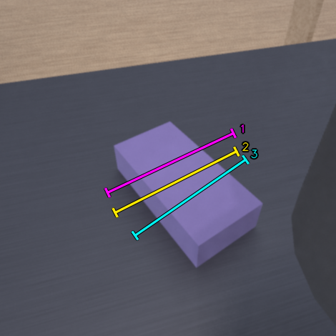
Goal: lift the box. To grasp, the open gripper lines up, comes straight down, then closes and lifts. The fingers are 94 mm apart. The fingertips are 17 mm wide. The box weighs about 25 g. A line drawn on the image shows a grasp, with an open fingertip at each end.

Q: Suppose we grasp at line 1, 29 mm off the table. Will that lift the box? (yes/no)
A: no
